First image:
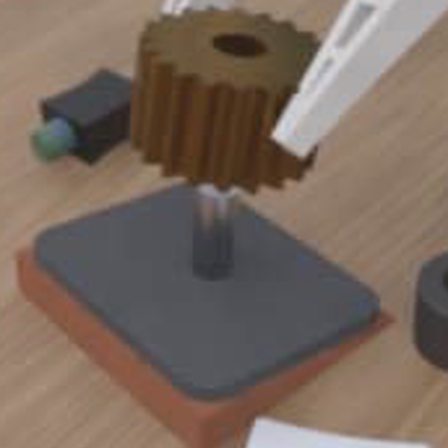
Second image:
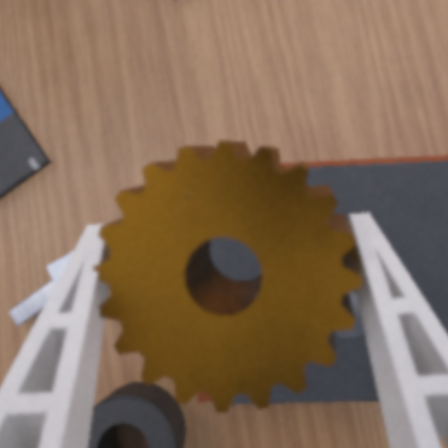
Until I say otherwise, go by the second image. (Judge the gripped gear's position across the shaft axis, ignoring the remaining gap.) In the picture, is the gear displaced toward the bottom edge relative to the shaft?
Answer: No
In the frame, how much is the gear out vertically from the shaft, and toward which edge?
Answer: 18.3 mm, toward the top edge
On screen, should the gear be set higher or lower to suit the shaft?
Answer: lower
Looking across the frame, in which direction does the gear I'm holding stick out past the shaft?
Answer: To the left.
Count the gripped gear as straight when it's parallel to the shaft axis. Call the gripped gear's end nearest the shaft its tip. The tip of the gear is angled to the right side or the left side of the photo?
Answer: It is angled to the right side.
